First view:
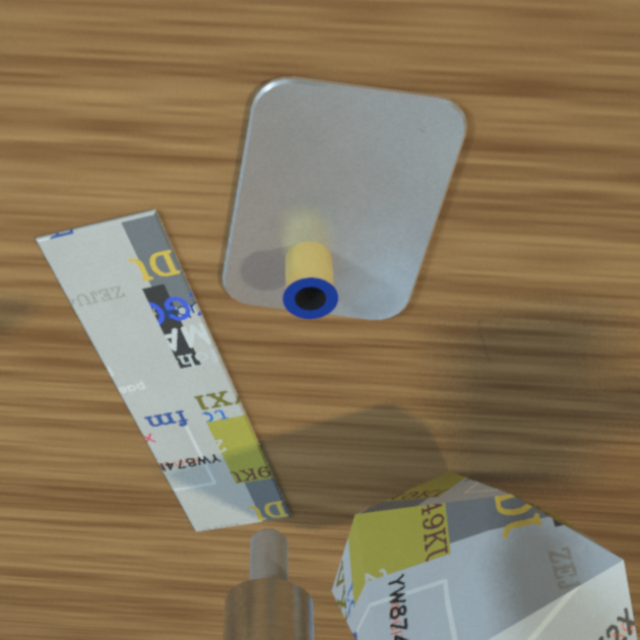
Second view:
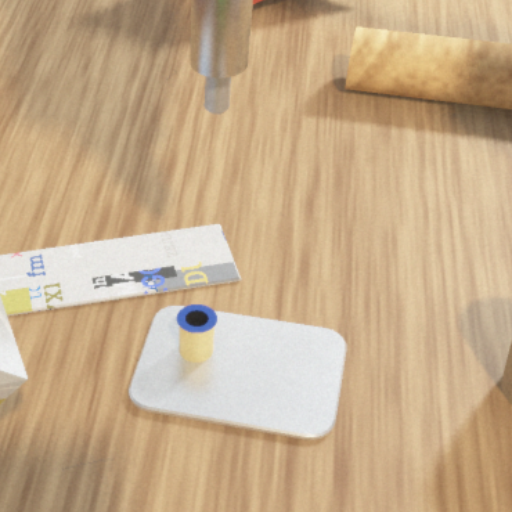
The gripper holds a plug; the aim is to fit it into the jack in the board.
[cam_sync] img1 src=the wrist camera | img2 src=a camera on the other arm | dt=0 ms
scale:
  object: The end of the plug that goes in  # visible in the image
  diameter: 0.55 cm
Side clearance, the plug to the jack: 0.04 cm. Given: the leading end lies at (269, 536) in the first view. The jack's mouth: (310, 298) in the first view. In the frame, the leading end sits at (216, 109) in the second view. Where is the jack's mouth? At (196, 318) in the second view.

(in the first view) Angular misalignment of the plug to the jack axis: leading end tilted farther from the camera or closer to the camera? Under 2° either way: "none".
none

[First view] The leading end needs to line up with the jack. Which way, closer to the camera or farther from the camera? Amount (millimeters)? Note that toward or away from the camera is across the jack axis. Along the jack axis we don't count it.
3.3 mm farther

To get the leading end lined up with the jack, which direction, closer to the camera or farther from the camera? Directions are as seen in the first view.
farther
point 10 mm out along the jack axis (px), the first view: (312, 334)
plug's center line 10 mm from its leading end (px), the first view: (268, 597)
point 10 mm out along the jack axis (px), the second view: (197, 290)
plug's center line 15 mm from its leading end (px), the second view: (219, 44)
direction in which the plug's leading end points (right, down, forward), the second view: [0.01, 0.63, 0.77]
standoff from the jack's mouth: 56.5 mm
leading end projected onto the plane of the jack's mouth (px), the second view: (209, 298)
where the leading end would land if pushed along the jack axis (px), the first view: (269, 286)
